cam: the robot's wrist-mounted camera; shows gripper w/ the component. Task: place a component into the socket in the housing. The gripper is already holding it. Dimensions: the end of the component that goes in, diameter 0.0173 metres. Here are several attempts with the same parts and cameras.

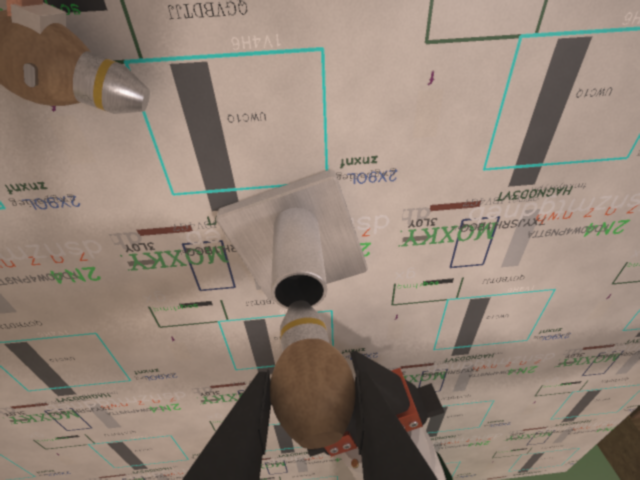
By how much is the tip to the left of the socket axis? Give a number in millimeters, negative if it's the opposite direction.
0

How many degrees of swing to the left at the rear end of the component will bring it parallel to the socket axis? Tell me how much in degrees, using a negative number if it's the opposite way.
5
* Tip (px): (299, 307)

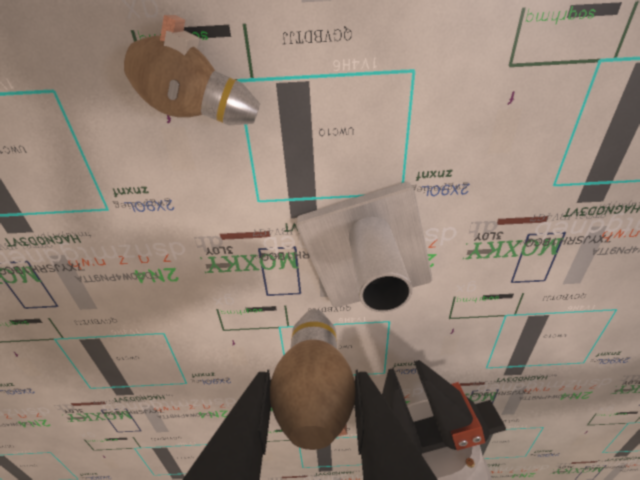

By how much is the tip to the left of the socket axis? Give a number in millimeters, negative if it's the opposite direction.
31

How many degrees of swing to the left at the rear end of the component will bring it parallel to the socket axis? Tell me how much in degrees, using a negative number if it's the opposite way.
-1
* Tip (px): (314, 316)

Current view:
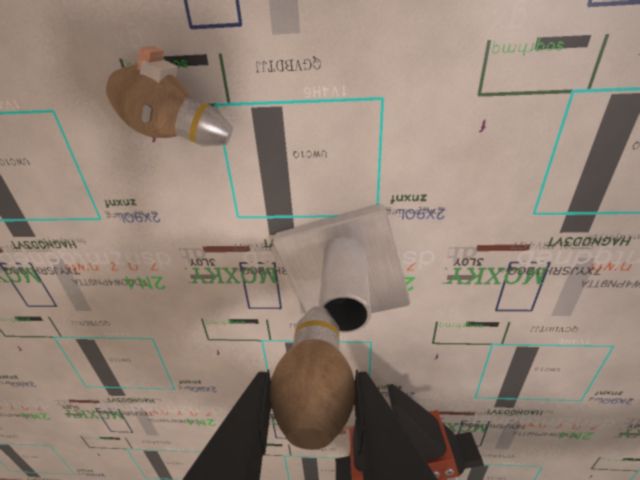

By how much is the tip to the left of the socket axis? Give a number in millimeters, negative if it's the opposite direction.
11

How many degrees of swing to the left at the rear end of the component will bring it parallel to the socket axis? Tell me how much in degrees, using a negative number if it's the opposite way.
0
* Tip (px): (318, 313)

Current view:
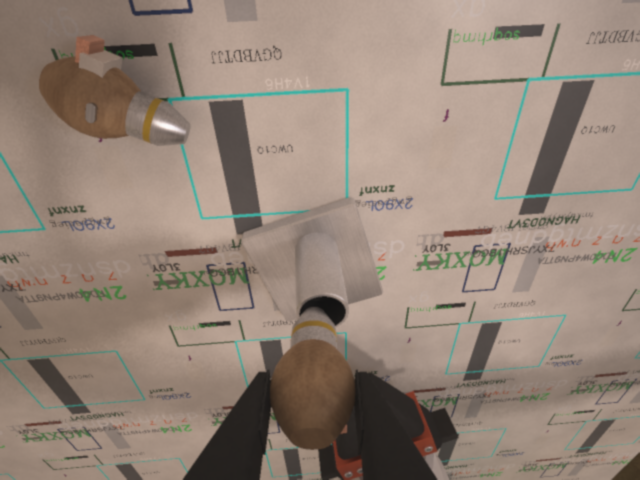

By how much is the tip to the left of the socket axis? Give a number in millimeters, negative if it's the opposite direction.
3

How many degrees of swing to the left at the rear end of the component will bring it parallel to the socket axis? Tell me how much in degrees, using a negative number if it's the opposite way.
-4
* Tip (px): (314, 314)

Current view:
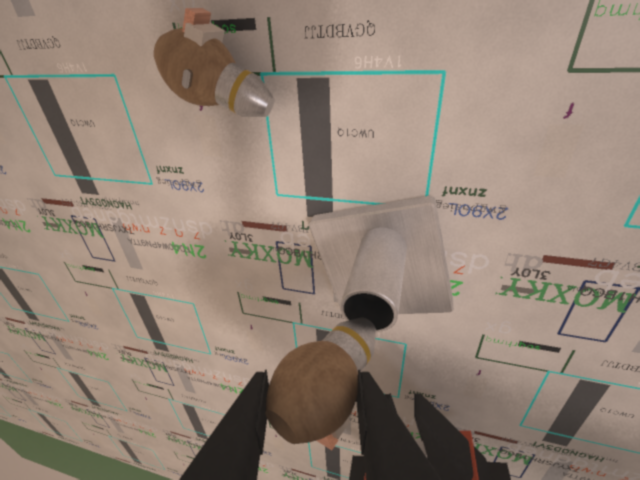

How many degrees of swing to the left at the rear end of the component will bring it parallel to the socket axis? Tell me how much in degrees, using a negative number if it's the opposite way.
-22
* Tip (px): (366, 326)

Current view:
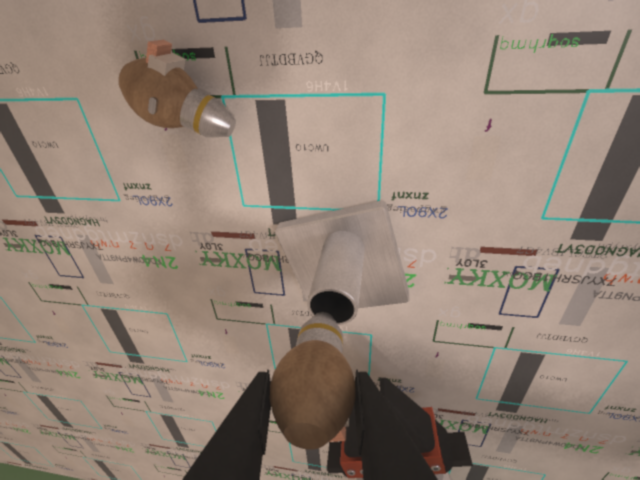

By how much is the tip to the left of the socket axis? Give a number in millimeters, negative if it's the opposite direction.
2

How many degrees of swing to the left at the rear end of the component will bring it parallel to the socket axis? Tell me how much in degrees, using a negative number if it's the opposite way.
3
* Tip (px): (323, 320)

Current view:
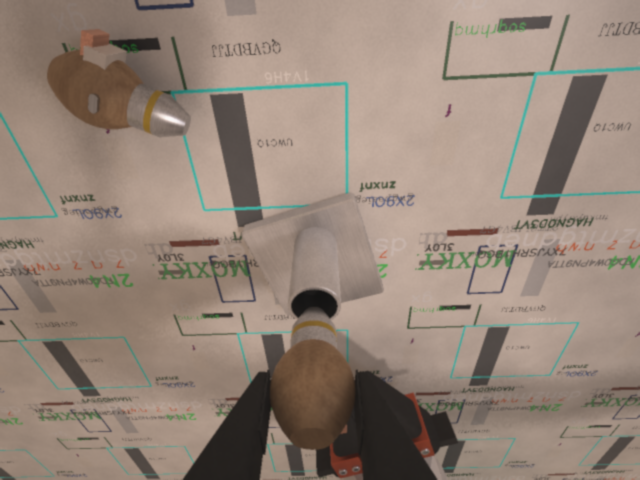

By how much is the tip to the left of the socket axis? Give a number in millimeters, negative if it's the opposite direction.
0

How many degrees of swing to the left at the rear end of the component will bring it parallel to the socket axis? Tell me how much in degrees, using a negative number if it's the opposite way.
0
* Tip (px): (314, 314)

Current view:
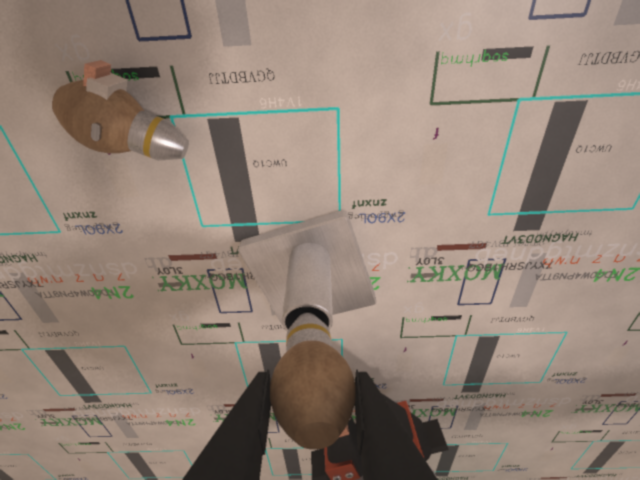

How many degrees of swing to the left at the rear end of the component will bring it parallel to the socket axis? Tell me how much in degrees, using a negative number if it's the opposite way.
5
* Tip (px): (307, 321)
